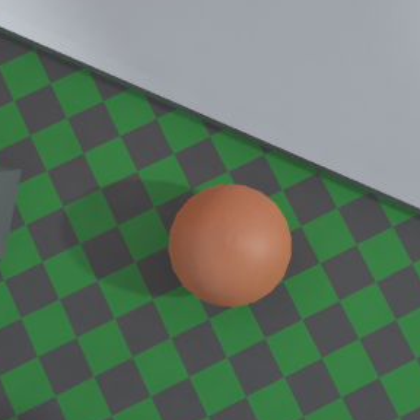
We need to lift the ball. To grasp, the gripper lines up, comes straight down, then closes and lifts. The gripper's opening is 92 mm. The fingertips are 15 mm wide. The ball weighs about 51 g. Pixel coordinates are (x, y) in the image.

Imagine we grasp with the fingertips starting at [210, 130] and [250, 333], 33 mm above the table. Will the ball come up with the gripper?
Yes
